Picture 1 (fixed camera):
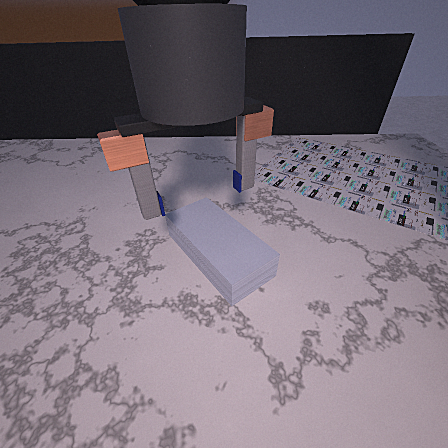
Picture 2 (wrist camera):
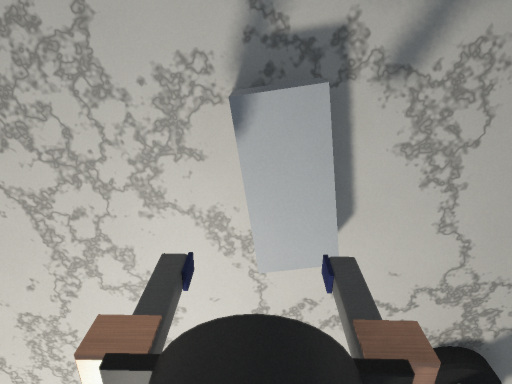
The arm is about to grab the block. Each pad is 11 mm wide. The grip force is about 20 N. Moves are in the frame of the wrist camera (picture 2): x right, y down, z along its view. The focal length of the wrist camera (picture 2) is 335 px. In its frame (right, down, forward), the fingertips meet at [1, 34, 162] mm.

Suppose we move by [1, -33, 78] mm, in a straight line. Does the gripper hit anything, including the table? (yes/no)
yes
